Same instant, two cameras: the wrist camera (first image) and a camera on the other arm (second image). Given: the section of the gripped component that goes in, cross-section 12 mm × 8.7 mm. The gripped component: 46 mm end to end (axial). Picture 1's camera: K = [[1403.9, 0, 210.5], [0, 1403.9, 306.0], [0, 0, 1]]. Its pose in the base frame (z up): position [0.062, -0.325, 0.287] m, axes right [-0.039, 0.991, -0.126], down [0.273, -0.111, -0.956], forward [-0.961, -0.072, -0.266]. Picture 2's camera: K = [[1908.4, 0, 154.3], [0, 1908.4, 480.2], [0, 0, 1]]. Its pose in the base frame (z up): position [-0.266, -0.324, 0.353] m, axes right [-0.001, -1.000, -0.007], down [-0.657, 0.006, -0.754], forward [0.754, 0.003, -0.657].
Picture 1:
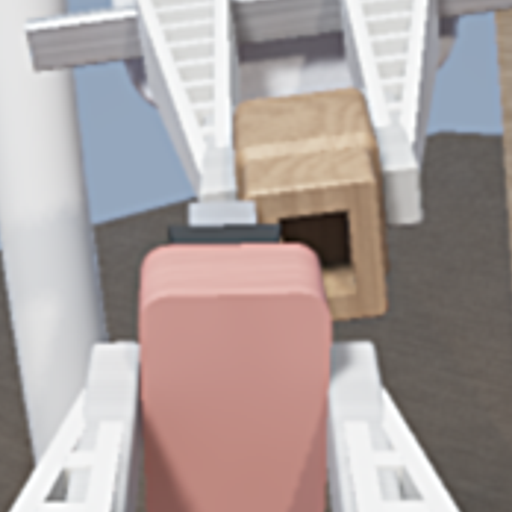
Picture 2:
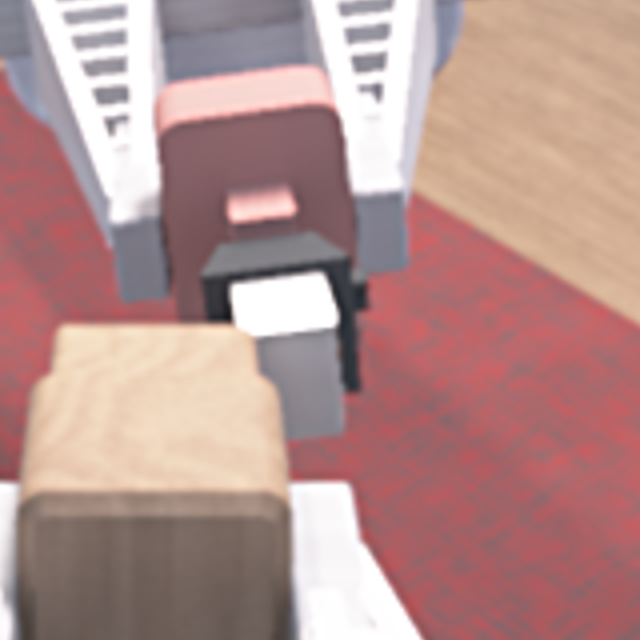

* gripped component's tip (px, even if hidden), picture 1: (221, 240)
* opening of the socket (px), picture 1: (317, 256)
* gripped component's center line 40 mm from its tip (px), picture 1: (233, 388)
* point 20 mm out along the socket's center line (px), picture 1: (326, 324)
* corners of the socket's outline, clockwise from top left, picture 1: (277, 218), (348, 209), (357, 293), (288, 301)
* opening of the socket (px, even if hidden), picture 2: (154, 428)
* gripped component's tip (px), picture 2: (294, 385)
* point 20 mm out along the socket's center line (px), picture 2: (154, 338)
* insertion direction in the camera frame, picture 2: [0.00, 0.49, -0.87]
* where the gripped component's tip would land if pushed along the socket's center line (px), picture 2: (294, 386)
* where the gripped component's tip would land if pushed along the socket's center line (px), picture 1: (221, 239)
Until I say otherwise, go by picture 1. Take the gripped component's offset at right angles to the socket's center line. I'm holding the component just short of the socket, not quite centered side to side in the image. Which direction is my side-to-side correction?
Rightward.
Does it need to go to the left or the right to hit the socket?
right
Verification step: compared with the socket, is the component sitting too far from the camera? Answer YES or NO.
NO
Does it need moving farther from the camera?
Yes.
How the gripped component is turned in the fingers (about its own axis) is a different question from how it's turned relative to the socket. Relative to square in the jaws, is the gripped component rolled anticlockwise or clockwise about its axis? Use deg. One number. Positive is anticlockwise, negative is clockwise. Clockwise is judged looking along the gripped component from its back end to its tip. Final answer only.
0
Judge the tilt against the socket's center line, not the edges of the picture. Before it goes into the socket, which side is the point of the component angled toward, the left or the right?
It's angled toward the left.
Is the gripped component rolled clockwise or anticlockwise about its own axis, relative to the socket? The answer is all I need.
clockwise
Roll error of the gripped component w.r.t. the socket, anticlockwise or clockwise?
clockwise
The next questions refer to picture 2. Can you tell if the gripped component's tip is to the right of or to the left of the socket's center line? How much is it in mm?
right, 13 mm
